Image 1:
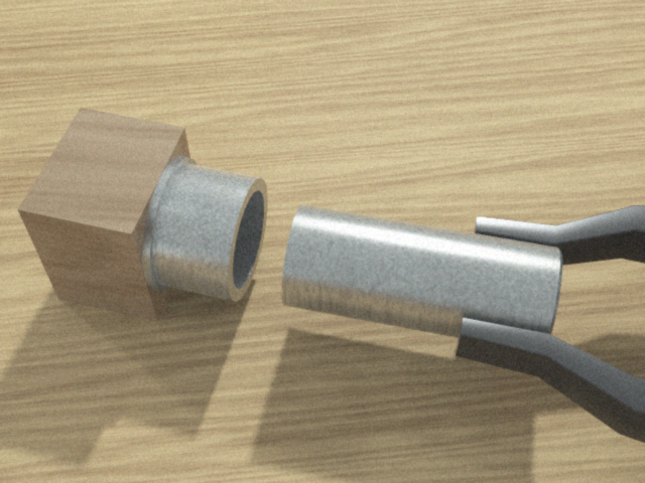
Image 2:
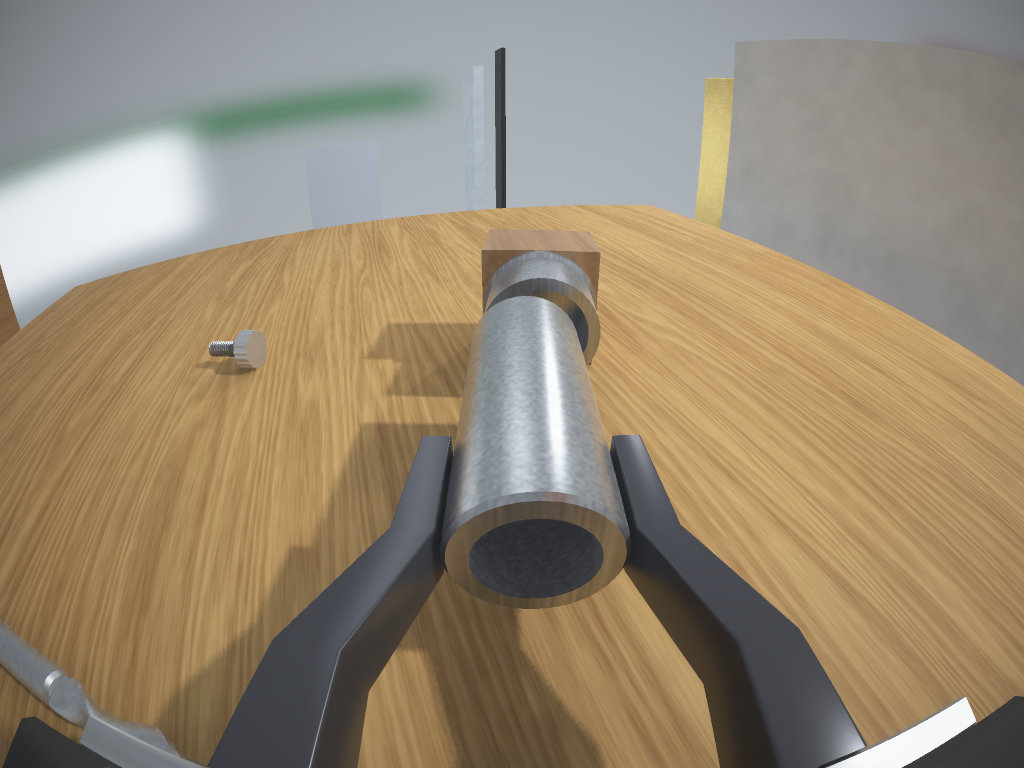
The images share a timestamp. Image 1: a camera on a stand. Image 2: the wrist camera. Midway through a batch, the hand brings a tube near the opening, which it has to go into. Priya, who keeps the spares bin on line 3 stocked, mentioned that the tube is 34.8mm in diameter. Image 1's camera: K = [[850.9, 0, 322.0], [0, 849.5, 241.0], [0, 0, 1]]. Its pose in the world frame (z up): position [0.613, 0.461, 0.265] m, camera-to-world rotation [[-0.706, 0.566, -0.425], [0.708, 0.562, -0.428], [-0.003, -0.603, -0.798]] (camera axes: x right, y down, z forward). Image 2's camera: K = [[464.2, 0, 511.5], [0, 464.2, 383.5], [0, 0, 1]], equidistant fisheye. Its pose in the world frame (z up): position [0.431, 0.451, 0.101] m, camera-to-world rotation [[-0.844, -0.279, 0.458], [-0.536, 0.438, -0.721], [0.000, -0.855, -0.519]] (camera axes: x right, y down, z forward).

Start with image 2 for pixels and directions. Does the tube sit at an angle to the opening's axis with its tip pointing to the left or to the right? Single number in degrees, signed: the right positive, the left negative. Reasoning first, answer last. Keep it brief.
Tip at (525, 345)
50 mm back along its center line: (530, 440)
If it were straight, that would be at (522, 440)
The difference has a component of 8.1 px to the right
At about 4.22 px/mm, that's 8.1 / 4.22 = 1.9 mm
Its rear end leans asin(1.9 / 50) = 2° that way, so its tip points to the left
Answer: -2
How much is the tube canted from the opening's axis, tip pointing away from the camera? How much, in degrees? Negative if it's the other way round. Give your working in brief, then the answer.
If it were straight, the tube would be seen about 27° from end-on
It's seen about 27° from end-on
Its rear end leans 27 - 27 = 0°
Answer: 0
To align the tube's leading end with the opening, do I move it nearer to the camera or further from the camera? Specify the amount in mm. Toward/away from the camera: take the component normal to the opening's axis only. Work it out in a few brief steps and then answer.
Image 2: tip at (525, 345), opening at (541, 334)
Image 1: tip at (294, 255), opening at (249, 239)
Let g be the gap along the axis, d the offset away from image 2's camera, and s the offset to the right in image 2
s ≈ -5.5 mm
In image 2 it looks 3.3 mm out along the axis: 0.43 g + 0.9 d + 0.03 s = 3.3
In image 1 it looks 15.9 mm out along the axis: 0.97 g + 0.2 d + 0.13 s = 15.9
Solving: g = 18.1 mm, d = -4.8 mm
Answer: 4.8 mm further
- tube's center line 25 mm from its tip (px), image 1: (367, 268)
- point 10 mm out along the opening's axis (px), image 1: (276, 245)
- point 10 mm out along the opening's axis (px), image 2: (541, 347)
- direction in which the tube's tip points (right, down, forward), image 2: [0.00, -0.52, 0.85]
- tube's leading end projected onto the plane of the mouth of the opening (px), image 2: (525, 323)
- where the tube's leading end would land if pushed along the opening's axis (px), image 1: (243, 244)
